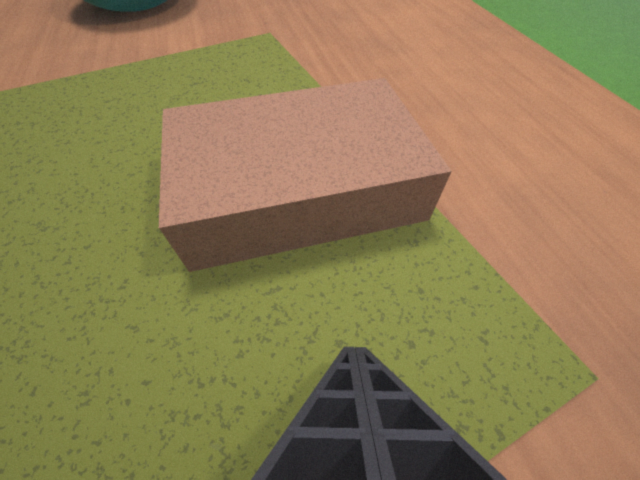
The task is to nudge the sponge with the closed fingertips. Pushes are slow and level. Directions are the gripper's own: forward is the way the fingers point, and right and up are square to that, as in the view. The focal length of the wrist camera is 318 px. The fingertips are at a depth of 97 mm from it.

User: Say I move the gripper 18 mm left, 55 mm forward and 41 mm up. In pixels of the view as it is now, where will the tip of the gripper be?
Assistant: (304, 195)

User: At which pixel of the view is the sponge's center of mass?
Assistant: (297, 165)

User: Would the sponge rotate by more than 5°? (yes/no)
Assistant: no

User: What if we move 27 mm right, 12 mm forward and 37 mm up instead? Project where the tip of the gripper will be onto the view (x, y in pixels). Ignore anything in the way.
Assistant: (445, 238)
